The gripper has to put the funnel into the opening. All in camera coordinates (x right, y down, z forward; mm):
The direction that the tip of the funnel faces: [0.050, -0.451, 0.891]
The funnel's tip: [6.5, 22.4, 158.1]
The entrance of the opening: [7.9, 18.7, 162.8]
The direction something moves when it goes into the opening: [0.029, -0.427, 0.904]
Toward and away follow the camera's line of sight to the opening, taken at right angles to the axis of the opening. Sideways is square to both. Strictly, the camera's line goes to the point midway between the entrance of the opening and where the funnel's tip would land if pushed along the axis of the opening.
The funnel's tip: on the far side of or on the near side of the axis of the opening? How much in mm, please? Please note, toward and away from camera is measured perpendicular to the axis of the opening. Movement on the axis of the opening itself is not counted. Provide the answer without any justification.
Far side, 1.3 mm

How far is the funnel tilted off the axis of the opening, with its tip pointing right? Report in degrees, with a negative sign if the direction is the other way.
1.3

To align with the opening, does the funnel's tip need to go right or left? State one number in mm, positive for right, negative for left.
1.2

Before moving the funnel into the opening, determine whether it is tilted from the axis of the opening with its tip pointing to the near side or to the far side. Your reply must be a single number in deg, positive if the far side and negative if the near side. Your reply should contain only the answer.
-1.5
